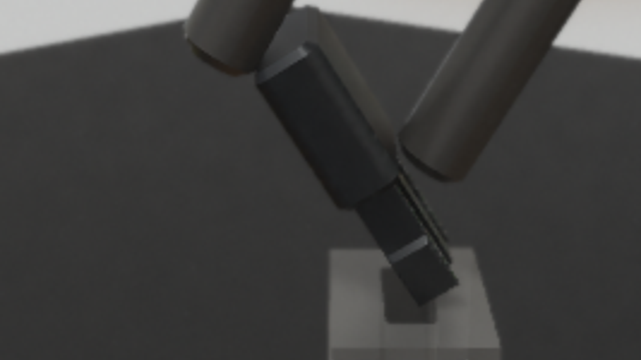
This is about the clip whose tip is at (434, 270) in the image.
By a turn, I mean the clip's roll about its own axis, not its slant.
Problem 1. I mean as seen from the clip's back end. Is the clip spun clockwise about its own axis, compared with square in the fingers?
yes
